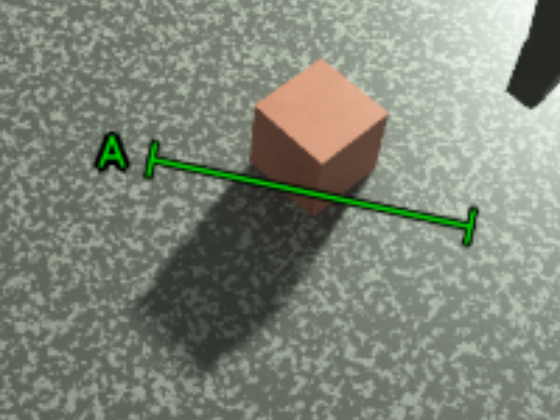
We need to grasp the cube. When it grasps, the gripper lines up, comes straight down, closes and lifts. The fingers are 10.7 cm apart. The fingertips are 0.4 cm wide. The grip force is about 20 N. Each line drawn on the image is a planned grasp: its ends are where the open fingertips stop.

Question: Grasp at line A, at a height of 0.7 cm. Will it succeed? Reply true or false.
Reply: false
